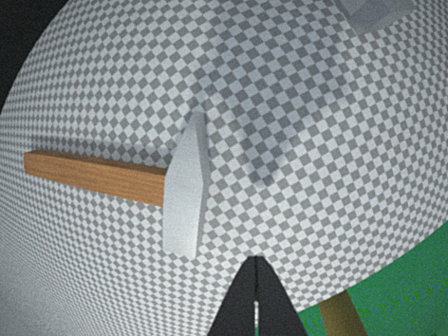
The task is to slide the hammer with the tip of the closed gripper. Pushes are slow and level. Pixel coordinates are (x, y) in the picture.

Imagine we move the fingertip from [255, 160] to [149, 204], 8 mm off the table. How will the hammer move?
It slides along with almost no turn.
